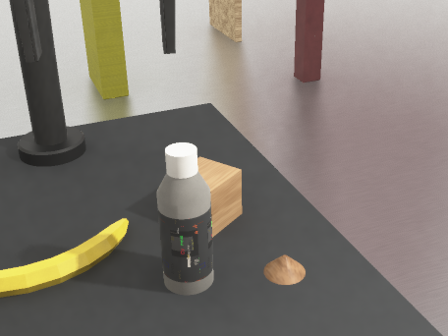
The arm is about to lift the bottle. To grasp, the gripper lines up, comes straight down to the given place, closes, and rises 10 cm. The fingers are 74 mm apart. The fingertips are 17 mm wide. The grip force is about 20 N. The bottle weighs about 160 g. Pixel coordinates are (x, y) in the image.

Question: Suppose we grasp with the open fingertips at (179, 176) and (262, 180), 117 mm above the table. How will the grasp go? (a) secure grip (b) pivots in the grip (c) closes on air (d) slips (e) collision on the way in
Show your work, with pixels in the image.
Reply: Way in: a finger hits the bottle at (175, 155).
Answer: e
